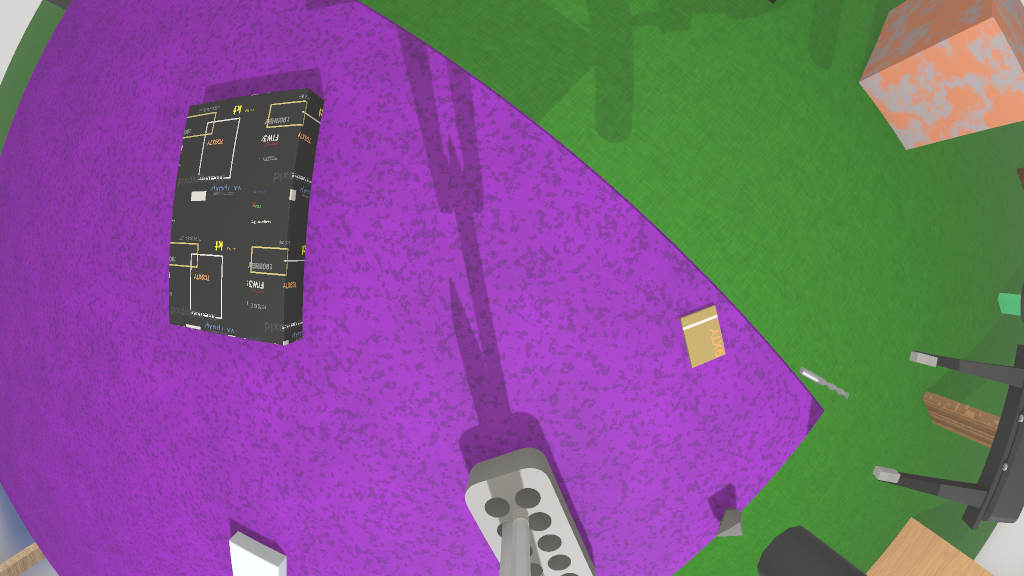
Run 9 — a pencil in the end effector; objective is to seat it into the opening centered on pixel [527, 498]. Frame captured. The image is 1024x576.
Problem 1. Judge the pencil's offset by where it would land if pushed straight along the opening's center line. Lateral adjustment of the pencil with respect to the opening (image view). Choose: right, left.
Right
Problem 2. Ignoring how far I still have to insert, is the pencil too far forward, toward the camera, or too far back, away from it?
It's too far back.
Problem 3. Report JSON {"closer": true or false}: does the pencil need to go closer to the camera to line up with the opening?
{"closer": true}
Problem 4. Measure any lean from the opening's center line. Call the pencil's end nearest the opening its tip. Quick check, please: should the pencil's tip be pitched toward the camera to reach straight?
Yes
